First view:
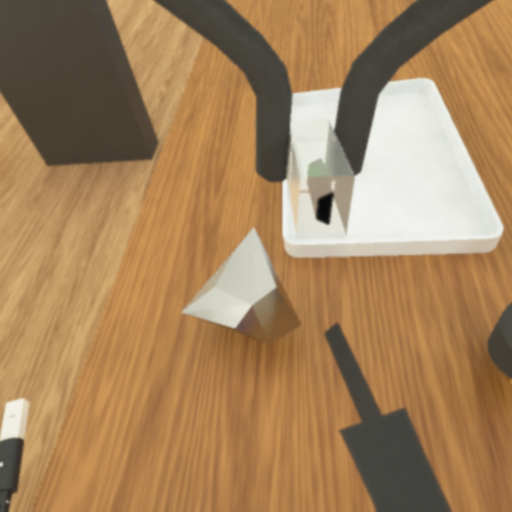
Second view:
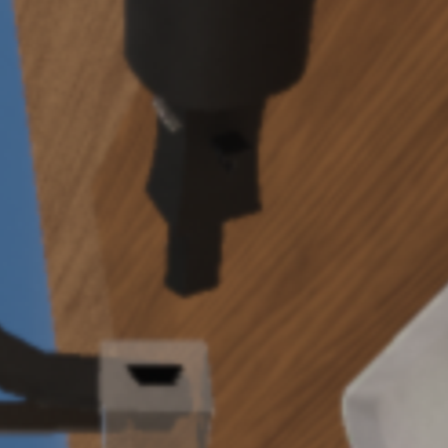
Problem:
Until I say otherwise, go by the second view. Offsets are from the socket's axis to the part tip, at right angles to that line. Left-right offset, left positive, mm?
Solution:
-3 mm
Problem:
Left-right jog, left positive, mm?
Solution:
3 mm
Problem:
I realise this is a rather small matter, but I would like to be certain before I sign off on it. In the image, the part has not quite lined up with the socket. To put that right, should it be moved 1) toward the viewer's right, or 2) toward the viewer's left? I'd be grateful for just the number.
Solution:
2
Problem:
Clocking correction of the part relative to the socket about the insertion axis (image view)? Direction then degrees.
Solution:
CW 22.0 deg
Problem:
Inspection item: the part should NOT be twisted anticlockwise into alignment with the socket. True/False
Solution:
True
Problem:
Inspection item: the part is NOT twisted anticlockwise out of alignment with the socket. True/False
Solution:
False
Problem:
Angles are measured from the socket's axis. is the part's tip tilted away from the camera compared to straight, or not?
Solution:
no
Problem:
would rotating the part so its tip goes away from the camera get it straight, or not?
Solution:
yes
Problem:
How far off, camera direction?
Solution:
1 mm too close to the camera.
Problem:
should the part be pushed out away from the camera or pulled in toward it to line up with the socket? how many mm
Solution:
pushed out away from the camera, 1 mm
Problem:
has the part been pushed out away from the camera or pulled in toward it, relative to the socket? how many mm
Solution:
pulled in toward the camera, 1 mm
